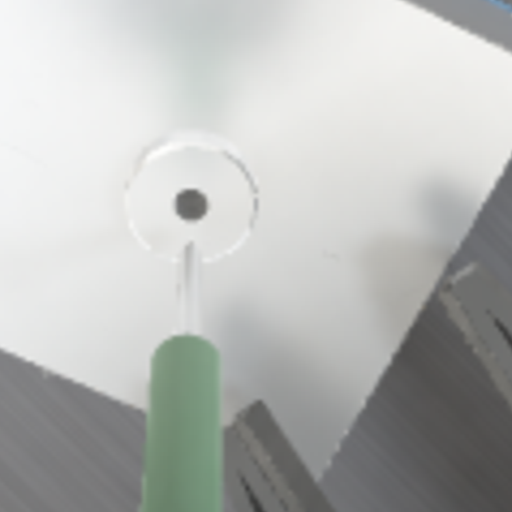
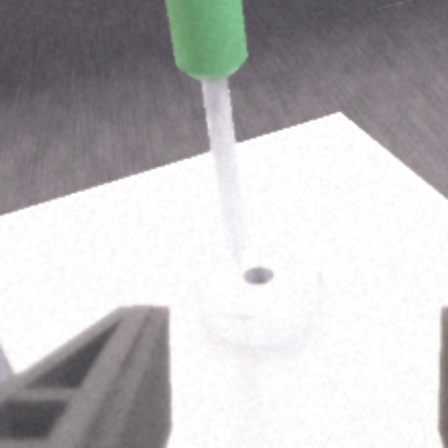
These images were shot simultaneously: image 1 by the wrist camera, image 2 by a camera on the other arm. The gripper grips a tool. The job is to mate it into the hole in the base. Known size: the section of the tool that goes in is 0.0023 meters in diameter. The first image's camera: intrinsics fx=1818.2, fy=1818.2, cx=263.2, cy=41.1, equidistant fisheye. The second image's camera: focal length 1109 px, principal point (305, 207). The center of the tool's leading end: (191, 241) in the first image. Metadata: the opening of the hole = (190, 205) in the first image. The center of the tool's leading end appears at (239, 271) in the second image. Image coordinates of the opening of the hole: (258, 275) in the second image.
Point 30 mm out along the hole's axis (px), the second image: (238, 14)
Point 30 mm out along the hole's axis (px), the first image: (187, 337)
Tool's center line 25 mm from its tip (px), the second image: (211, 56)
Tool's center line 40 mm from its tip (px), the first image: (183, 457)
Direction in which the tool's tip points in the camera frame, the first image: [-0.02, -0.35, 0.94]

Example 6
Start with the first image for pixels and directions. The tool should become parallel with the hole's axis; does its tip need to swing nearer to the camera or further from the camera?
Further

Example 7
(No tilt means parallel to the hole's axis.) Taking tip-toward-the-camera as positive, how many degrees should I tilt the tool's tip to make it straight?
-3 degrees

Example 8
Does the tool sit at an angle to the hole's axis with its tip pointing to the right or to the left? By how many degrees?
0 degrees

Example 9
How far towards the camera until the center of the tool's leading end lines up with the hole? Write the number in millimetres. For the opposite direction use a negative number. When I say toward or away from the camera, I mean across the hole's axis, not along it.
2.9

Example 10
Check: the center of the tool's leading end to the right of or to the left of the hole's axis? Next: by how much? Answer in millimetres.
Right, 0.1 mm
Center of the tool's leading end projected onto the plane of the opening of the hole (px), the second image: (241, 290)
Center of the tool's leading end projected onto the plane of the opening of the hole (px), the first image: (191, 231)
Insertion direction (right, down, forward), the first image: [-0.03, -0.31, 0.95]
